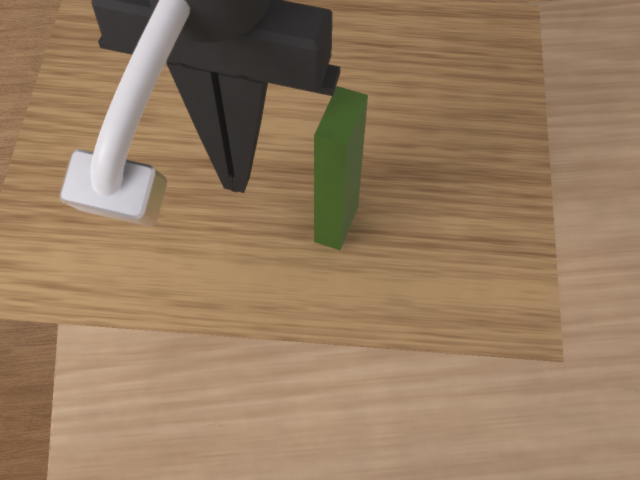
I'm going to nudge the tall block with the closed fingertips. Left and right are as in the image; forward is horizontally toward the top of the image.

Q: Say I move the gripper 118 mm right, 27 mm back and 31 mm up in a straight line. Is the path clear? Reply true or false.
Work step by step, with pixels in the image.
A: Path of the gripper's tip: [237, 184] to [424, 193]
Height above the table: 58 mm to 89 mm
After 36 mm, a finger hits the tall block at [314, 135].
Answer: false
